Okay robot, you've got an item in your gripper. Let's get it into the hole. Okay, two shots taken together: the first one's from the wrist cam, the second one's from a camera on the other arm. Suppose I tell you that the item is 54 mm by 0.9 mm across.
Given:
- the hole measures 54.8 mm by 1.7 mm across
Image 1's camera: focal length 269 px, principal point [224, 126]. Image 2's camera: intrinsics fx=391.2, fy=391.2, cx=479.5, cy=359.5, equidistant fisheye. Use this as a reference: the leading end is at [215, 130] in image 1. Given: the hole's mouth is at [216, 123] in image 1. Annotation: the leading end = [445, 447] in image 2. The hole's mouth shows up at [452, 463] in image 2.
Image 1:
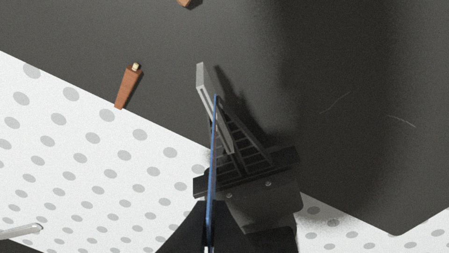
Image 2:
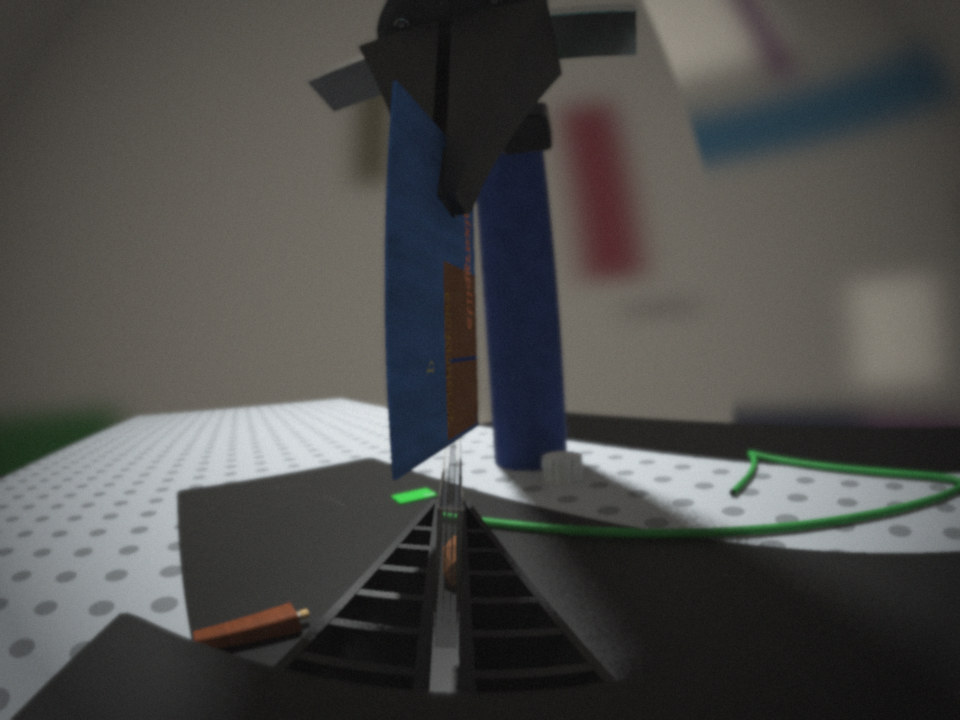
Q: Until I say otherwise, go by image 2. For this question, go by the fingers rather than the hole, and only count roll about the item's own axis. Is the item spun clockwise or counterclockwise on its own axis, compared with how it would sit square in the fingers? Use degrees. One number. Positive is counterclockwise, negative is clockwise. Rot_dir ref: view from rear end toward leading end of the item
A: -1

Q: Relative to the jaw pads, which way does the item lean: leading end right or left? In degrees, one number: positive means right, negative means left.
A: 0

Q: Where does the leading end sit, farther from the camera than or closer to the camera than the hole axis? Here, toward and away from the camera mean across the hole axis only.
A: Closer

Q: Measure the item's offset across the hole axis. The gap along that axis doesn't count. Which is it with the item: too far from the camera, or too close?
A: Too close to the camera, 1.6 mm.

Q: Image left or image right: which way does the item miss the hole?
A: Image left

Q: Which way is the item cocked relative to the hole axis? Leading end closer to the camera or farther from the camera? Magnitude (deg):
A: 0 deg

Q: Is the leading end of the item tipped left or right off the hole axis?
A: Right

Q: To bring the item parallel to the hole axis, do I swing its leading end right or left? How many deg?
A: Left, 5 deg

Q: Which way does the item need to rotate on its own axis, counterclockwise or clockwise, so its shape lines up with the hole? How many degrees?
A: Counterclockwise, 20 deg

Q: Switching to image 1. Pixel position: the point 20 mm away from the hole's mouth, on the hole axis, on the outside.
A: [218, 141]

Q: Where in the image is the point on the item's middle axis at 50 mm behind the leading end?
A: [212, 189]

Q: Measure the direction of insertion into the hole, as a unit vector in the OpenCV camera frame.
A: [-0.08, -0.56, 0.82]

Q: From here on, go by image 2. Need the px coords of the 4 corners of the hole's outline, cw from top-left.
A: [451, 439], [456, 439], [454, 503], [446, 502]

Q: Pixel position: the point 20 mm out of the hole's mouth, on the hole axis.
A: [456, 389]

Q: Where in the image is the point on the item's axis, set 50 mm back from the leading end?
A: [440, 253]

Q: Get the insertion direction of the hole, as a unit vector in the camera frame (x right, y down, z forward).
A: [-0.06, 1.00, 0.04]

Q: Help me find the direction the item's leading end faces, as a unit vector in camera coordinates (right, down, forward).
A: [0.02, 1.00, 0.04]

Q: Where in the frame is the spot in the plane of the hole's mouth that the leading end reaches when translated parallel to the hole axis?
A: [445, 465]

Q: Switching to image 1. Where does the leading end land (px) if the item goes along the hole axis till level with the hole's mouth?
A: [215, 126]
